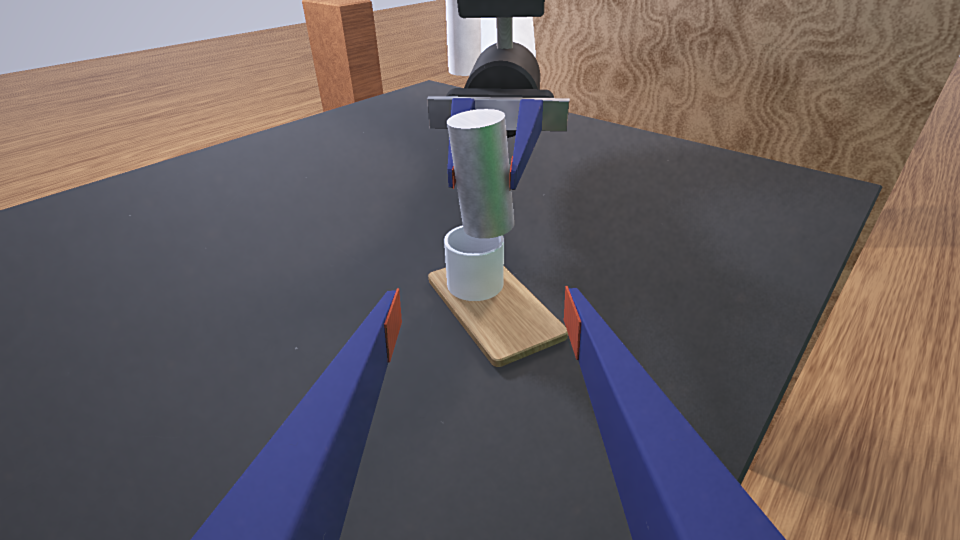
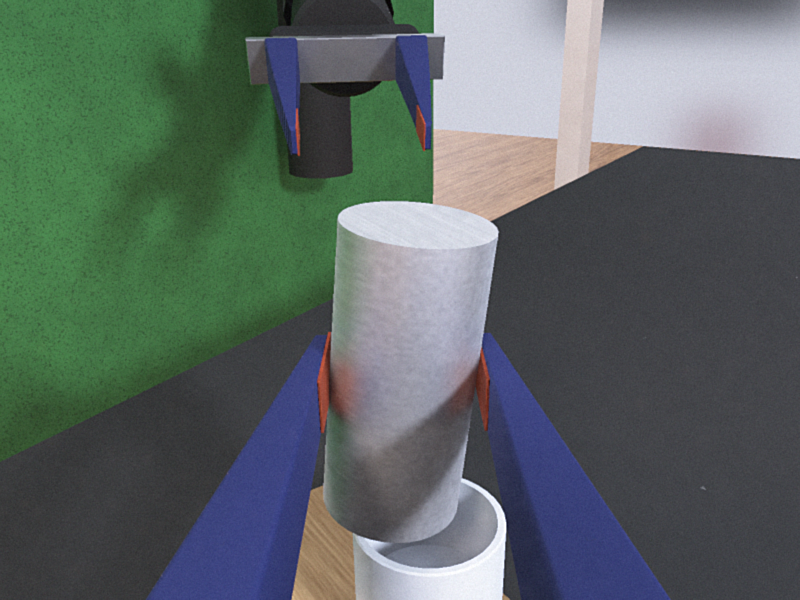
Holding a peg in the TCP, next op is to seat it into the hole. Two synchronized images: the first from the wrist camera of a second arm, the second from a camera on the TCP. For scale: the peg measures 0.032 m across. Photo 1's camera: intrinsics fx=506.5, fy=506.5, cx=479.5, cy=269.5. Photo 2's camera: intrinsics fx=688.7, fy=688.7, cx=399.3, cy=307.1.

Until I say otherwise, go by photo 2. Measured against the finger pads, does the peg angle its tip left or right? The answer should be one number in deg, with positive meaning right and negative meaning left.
-6
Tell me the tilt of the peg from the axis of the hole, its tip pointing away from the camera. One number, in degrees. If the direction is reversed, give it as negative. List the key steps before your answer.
If it were straight, the peg would be seen about 52° from end-on
It's seen about 52° from end-on
Its upper end leans 52 - 52 = 0°
Answer: 0
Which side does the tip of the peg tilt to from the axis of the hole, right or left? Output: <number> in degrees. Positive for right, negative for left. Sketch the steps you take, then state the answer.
Tip at (390, 495)
50 mm back along its center line: (410, 302)
If it were straight, that would be at (385, 300)
The difference has a component of 24.3 px right
At about 4.78 px/mm, that's 24.3 / 4.78 = 5.1 mm
Its upper end leans asin(5.1 / 50) = 6° that way, so its tip points left
Answer: -6
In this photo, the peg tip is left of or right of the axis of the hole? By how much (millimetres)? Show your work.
Tip at (390, 495), hole at (428, 518)
Gap along the axis ≈ 8.9 mm
Pushed straight in, it lands at (391, 525)
Its miss has a component of 37.4 px left
Scale that way ≈ 4.1 px/mm
Offset = 37.4 / 4.1 = 9.1 mm
Answer: 9.1 mm left
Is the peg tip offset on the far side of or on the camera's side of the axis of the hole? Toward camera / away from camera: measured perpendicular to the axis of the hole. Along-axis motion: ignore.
camera's side
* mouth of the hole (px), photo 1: (474, 238)
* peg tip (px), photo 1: (488, 225)
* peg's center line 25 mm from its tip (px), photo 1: (484, 188)
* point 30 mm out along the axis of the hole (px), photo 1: (472, 196)
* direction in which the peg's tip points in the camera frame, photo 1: [0.12, 0.82, 0.55]
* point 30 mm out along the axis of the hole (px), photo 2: (429, 412)
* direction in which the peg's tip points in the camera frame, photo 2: [-0.09, 0.91, 0.39]
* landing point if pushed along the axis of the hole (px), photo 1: (488, 237)
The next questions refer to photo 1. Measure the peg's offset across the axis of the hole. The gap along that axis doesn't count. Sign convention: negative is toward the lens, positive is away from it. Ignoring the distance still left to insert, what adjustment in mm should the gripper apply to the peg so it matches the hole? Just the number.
-1.3
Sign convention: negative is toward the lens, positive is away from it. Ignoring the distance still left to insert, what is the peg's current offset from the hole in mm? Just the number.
1.3
